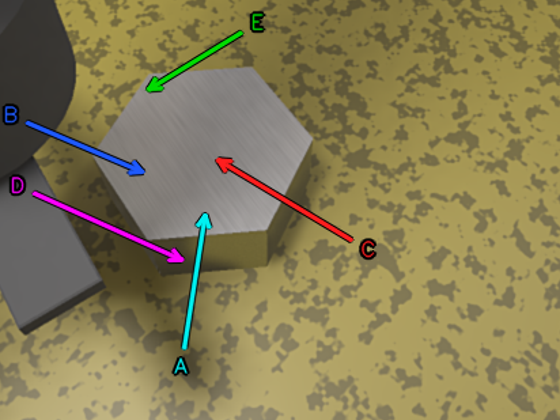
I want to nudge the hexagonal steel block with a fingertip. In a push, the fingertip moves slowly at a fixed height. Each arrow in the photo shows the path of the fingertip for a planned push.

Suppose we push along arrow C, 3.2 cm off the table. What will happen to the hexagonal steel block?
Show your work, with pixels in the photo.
The push goes from [350, 239] to [218, 160].
In the photo, it goes mostly left.
The center of mass is at [207, 169]. Projected to the push's height, it's at [204, 151].
The push's line passes through the center of mass.
Pushing left, through the center of mass, slides it with almost no turn.
Answer: It slides along with almost no turn.
